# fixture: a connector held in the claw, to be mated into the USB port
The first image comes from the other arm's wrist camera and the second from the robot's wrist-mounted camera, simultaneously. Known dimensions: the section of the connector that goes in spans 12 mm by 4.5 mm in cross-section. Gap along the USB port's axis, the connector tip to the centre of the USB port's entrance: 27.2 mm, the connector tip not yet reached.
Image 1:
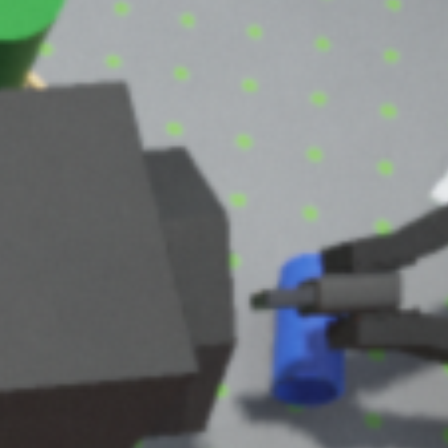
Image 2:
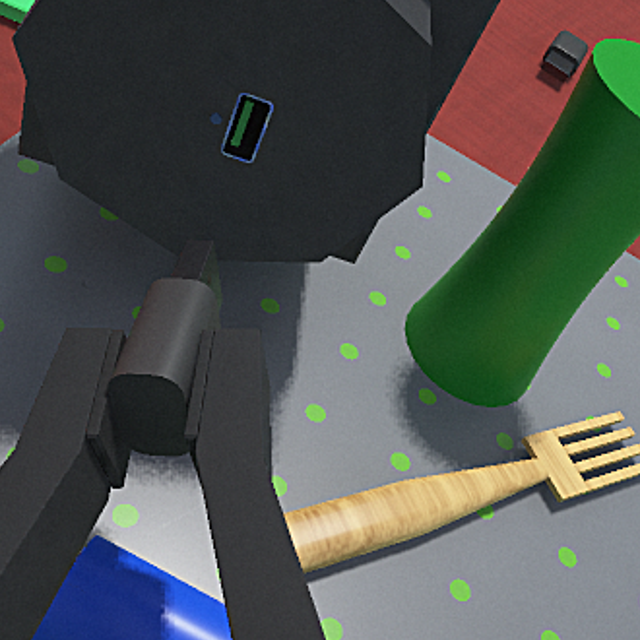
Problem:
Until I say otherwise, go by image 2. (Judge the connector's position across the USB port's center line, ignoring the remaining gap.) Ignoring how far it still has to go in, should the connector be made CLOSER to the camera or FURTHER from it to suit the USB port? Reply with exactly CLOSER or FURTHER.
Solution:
CLOSER
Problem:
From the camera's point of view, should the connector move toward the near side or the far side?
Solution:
Toward the near side.
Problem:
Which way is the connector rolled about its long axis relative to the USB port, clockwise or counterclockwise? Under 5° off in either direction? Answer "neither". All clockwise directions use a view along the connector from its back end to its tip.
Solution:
Counterclockwise
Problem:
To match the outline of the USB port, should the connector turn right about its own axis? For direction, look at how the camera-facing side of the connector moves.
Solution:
Yes
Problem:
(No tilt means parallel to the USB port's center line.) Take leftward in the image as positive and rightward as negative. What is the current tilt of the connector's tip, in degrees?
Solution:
-4°
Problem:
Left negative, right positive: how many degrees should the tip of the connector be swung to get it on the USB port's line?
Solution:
-4°
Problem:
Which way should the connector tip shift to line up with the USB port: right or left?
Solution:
Right
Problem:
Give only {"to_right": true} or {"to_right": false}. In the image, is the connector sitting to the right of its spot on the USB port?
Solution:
{"to_right": false}
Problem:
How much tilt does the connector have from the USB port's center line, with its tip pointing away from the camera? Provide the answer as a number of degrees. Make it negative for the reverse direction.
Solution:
6
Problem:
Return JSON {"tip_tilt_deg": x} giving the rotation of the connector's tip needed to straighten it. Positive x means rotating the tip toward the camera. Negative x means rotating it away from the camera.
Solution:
{"tip_tilt_deg": 6}
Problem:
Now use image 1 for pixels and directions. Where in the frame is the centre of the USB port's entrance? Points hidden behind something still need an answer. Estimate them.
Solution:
(166, 289)
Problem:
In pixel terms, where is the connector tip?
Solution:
(258, 300)
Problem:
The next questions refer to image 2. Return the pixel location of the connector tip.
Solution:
(205, 270)
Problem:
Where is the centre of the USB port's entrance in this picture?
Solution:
(246, 128)
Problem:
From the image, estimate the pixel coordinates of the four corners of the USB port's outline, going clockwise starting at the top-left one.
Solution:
(242, 93), (272, 104), (250, 161), (222, 151)
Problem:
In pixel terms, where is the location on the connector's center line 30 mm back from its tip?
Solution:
(156, 404)
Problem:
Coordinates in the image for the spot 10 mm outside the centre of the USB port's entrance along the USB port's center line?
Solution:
(238, 163)
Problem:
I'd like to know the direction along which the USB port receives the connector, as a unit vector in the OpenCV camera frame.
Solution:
[0.03, -0.75, 0.66]
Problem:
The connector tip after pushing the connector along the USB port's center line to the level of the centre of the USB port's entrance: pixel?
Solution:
(229, 166)
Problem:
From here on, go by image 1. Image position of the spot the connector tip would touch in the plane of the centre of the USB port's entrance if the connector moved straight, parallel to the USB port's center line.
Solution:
(155, 309)
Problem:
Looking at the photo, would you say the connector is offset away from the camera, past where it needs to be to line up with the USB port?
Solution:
Yes
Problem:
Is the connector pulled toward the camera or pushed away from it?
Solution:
pushed
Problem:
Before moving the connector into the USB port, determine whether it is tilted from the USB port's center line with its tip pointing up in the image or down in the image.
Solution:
Up
